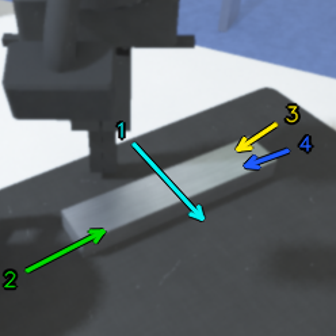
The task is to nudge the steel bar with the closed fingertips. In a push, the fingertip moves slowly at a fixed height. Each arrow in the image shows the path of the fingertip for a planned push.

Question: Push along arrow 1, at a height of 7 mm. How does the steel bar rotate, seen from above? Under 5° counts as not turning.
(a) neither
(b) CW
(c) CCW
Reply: b
